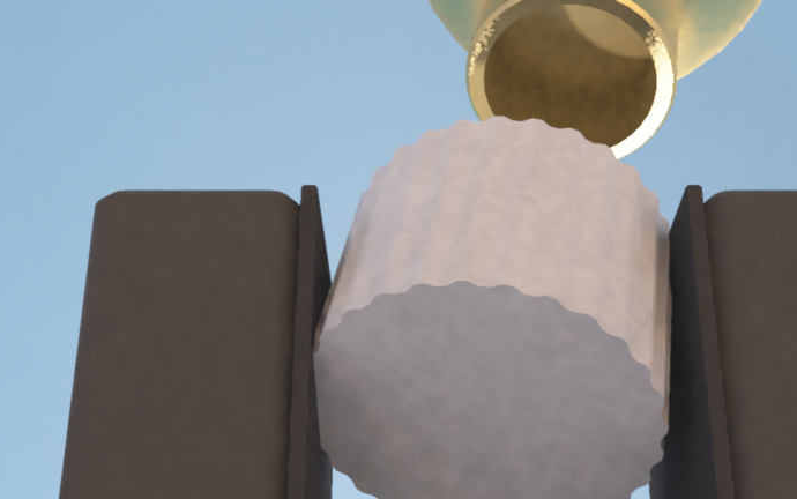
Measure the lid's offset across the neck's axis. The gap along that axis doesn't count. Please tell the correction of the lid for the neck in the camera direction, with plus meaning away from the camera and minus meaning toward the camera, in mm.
-2 mm

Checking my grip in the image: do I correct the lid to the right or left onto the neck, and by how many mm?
Right, 2 mm

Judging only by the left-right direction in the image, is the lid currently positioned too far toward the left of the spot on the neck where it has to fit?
Yes

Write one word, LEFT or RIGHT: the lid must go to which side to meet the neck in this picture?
RIGHT
